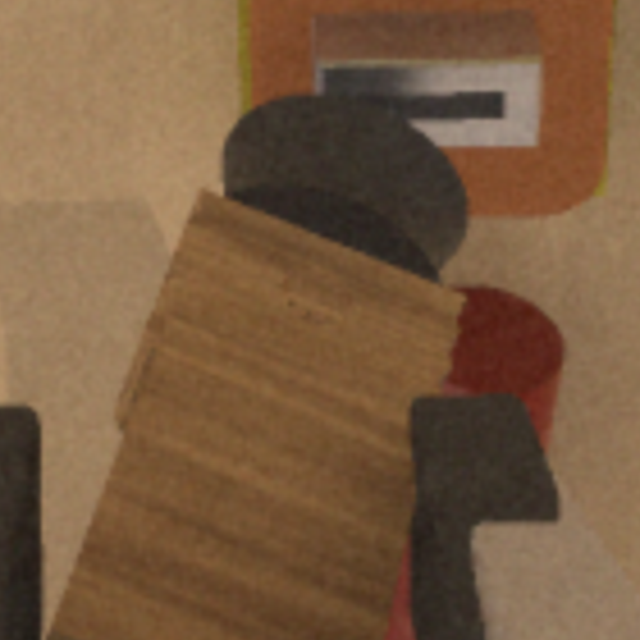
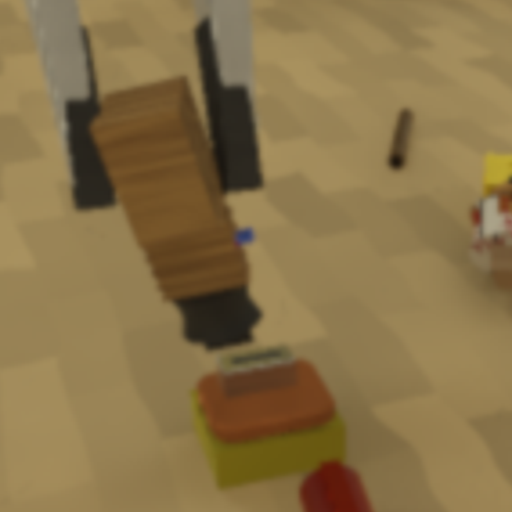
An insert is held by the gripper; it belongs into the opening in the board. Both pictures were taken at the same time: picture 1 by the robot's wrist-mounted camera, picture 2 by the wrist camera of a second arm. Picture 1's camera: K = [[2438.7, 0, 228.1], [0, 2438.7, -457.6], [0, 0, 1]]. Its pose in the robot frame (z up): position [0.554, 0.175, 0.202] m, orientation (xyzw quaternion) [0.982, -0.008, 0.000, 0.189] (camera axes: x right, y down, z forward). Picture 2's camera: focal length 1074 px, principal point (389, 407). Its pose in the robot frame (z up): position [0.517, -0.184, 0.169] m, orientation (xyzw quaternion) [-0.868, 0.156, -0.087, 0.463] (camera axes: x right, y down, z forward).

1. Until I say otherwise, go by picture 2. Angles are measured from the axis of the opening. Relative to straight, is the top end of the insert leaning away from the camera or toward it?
It leans 3 degrees toward the camera.
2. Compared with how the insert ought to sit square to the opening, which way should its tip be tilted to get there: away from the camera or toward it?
Toward it
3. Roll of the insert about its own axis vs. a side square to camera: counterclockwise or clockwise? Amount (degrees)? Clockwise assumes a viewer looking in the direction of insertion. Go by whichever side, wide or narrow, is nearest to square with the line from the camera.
Hard to tell from this view: probably between 22° clockwise and 12° counterclockwise. I'd look again from closer, or from another side.
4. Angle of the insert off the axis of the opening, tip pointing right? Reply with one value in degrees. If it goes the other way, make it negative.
13
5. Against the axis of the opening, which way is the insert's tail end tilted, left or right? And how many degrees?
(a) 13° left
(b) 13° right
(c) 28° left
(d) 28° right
a
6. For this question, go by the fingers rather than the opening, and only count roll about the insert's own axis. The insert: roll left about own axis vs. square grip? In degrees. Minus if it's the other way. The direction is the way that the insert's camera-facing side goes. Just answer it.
18
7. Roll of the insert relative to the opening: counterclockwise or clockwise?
clockwise
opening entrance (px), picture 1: (429, 106)
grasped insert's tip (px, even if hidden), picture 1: (358, 140)
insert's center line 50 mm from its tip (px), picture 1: (221, 590)
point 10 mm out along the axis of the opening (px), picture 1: (438, 178)
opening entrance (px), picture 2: (255, 357)
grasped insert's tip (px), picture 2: (230, 345)
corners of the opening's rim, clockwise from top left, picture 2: (230, 359), (278, 350), (281, 355), (232, 364)
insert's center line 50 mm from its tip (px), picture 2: (164, 168)
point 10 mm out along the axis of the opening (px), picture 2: (253, 323)
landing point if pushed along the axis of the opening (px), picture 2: (232, 361)
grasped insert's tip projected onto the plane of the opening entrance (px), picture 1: (355, 106)
